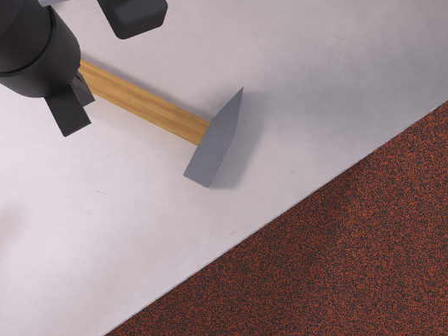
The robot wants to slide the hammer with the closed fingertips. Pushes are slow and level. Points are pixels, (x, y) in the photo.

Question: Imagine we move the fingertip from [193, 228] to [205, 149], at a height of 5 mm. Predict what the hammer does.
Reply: It slides along with almost no turn.
